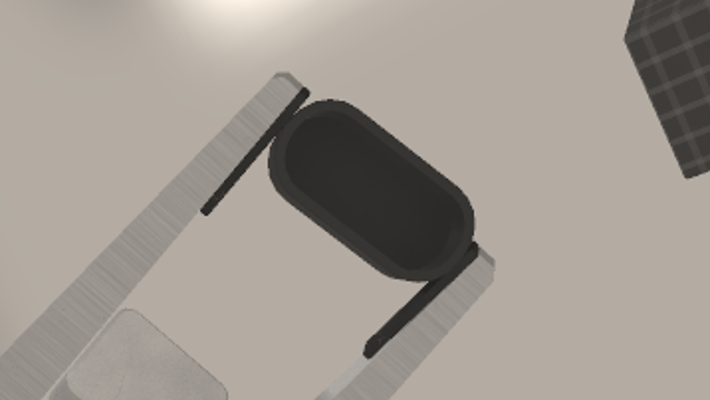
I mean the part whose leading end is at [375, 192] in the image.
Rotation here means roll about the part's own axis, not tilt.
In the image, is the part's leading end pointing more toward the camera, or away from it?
Toward
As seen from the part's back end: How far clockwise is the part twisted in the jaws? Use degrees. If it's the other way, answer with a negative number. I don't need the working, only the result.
4
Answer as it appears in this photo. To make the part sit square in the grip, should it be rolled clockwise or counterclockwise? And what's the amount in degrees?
4° clockwise
